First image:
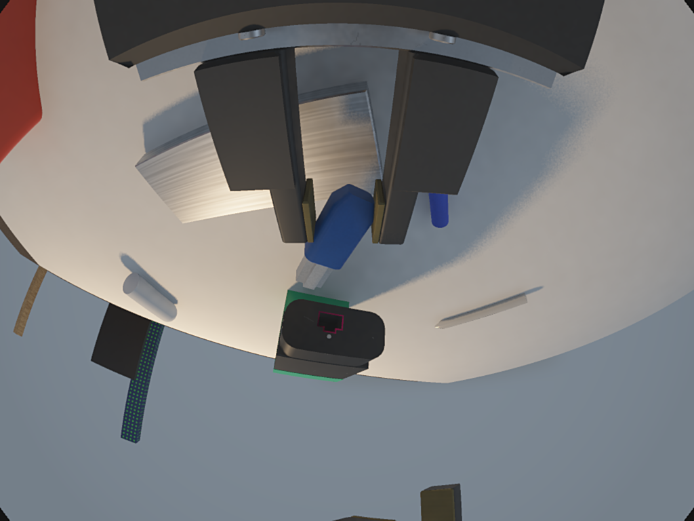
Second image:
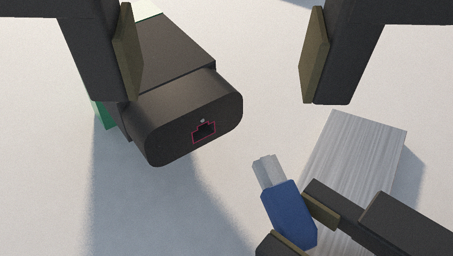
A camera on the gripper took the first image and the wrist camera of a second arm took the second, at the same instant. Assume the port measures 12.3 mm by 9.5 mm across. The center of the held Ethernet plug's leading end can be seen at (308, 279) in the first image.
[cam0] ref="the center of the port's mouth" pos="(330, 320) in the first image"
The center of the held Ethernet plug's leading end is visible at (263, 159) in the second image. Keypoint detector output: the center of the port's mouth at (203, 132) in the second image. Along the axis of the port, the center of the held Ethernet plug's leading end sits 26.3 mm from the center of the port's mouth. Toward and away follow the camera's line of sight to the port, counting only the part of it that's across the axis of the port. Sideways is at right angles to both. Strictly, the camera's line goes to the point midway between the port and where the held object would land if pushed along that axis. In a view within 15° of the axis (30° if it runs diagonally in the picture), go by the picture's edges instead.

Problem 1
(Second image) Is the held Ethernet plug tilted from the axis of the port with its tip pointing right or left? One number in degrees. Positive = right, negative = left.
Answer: 18
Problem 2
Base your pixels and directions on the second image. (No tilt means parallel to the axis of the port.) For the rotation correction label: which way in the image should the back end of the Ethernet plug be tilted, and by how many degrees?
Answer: Right, 18°
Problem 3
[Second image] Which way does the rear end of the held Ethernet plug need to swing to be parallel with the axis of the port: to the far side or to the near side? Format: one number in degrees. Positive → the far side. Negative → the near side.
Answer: -11
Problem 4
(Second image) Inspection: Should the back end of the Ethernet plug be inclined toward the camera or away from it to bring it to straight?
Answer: The back end should be inclined 11° toward the camera.
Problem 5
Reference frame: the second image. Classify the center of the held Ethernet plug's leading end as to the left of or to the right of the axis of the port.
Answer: Right
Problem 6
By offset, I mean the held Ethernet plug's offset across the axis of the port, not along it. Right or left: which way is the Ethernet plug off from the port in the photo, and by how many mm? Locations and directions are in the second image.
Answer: Right, 12.2 mm
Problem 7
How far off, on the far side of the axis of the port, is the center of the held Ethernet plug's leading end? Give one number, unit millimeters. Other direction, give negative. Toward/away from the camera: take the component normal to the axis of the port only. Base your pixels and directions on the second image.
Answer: 14.0
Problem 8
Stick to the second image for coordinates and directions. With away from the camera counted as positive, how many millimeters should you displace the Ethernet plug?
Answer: -14.0 mm
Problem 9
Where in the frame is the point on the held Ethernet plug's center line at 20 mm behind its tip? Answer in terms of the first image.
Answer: (327, 246)
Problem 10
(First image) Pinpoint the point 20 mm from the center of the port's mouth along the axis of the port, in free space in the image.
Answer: (340, 307)
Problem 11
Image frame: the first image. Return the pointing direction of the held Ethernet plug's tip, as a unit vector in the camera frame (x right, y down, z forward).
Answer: [-0.47, 0.68, 0.56]
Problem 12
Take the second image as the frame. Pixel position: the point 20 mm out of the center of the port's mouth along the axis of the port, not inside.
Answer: (226, 158)
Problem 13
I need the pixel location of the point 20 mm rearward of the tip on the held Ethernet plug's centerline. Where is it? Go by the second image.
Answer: (280, 197)
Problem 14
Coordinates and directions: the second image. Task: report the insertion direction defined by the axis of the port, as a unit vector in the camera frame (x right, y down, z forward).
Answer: [-0.56, -0.59, 0.58]
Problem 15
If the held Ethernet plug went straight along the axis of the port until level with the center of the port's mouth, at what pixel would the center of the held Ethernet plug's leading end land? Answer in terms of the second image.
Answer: (232, 128)
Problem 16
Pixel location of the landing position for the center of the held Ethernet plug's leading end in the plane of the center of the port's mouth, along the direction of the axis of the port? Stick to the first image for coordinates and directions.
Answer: (300, 301)
